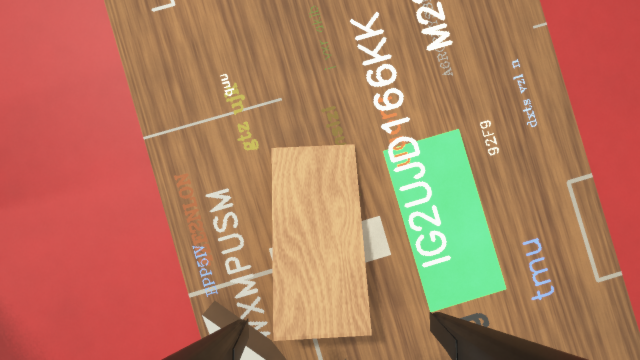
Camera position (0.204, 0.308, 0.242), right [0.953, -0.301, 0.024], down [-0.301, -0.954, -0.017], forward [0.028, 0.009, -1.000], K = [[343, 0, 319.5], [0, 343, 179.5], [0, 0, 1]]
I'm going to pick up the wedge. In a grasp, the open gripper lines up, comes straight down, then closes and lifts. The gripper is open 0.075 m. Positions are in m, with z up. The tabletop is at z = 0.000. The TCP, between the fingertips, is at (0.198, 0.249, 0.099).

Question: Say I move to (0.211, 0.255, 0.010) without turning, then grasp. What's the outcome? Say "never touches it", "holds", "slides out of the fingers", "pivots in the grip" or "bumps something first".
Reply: bumps something first

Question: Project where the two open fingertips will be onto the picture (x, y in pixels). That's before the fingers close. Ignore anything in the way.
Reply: (289, 258) and (400, 254)

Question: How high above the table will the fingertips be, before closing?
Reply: 0.010 m
